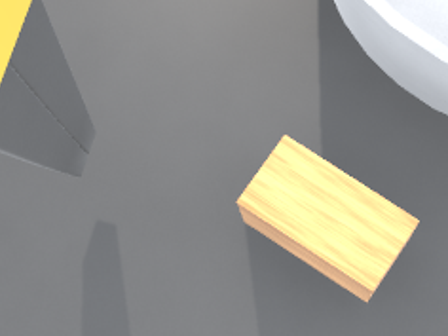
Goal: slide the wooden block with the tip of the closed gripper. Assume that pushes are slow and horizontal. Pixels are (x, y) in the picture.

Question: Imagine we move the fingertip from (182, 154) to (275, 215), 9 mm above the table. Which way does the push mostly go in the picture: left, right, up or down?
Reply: right

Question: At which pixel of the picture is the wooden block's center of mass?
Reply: (327, 221)

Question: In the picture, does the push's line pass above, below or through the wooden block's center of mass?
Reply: Below it

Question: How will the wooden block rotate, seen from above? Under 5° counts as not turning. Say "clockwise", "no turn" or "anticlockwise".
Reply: anticlockwise
